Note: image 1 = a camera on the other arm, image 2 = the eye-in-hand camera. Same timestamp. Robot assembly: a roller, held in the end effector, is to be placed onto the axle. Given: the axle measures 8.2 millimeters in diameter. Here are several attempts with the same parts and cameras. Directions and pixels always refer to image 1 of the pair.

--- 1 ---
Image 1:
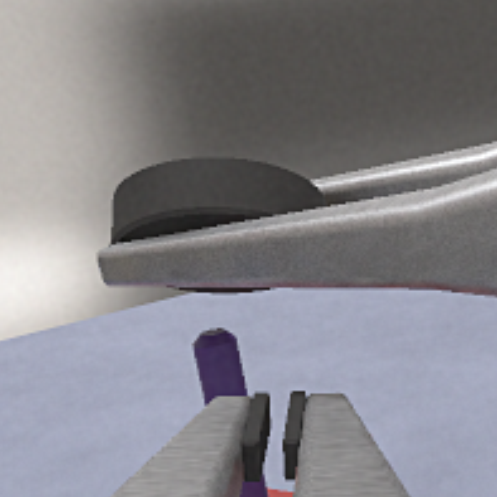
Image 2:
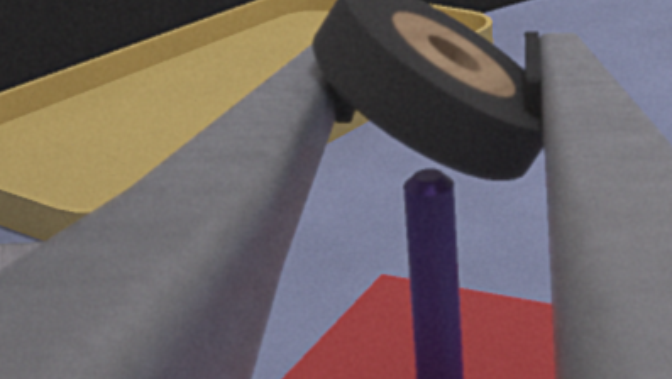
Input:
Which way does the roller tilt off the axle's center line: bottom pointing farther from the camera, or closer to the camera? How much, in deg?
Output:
closer, 33.0 degrees

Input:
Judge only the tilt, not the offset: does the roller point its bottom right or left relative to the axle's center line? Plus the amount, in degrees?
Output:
left, 11.3 degrees

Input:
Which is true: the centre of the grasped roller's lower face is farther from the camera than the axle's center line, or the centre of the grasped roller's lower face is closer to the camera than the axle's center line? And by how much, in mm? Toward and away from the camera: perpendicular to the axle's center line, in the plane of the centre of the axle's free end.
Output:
closer, 2.1 mm
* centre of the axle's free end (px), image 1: (212, 332)

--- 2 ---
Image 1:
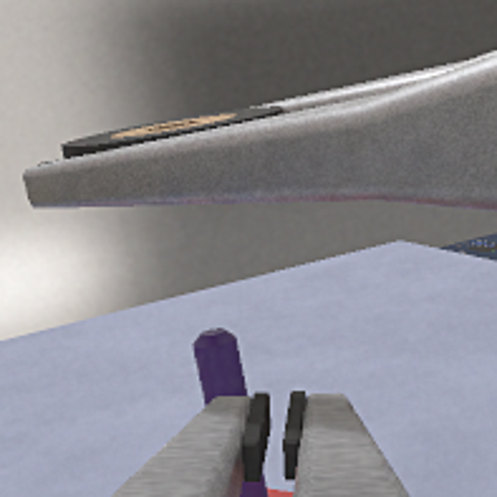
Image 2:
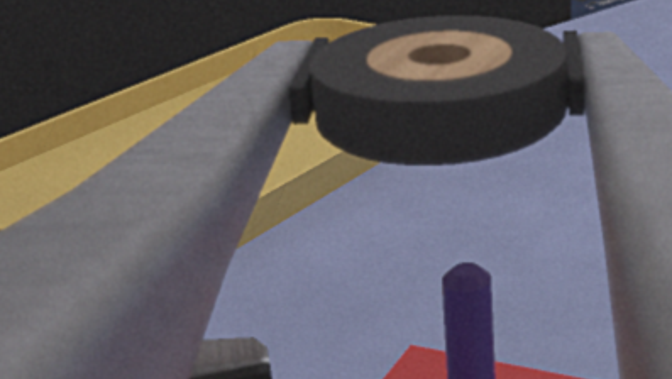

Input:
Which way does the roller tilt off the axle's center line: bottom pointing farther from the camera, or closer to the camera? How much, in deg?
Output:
0.0 degrees

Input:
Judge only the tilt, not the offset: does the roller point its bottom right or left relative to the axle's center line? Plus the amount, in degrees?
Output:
0.0 degrees

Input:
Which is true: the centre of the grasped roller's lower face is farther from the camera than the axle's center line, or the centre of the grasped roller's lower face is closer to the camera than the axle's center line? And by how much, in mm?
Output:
closer, 2.9 mm
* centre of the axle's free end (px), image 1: (212, 332)

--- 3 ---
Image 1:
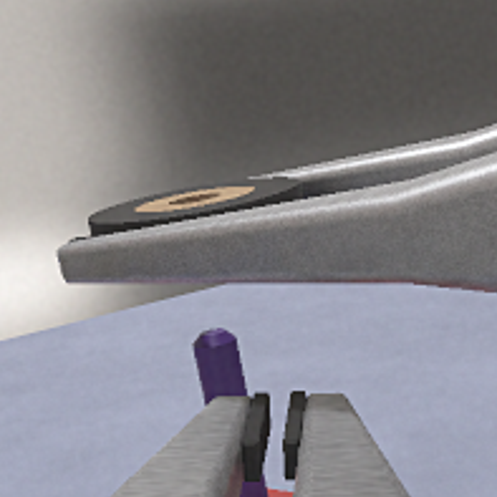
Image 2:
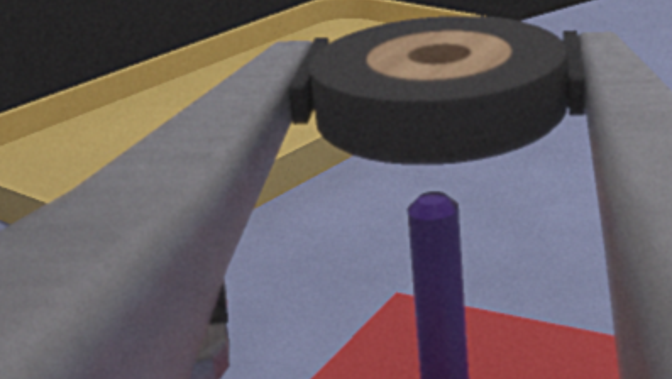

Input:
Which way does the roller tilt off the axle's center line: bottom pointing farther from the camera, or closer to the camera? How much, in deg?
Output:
0.0 degrees

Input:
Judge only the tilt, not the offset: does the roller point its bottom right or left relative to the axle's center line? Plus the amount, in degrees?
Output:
0.0 degrees

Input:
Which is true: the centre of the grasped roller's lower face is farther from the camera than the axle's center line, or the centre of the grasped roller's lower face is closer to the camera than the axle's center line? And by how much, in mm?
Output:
farther, 2.1 mm
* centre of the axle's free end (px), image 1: (212, 332)

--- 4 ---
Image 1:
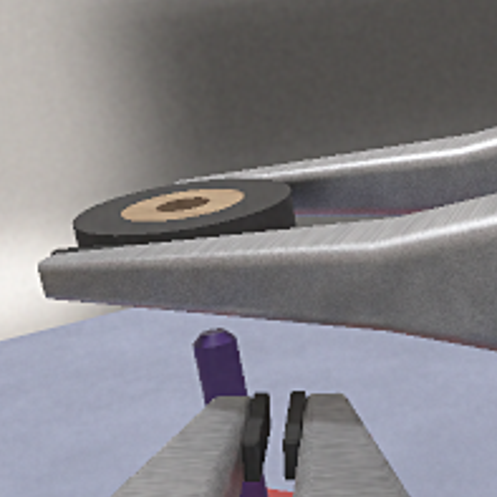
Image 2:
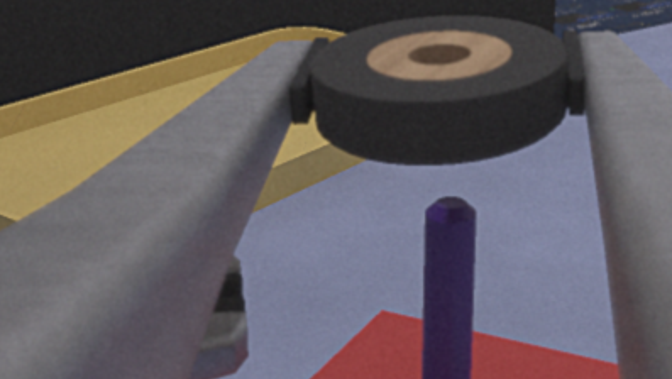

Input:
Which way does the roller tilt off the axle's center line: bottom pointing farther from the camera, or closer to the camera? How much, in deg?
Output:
farther, 4.9 degrees

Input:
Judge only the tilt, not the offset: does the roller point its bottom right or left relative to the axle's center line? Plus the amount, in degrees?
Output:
left, 1.2 degrees

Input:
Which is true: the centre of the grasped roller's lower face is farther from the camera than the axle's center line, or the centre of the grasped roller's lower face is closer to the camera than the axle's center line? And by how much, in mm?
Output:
closer, 1.4 mm
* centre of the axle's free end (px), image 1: (212, 332)
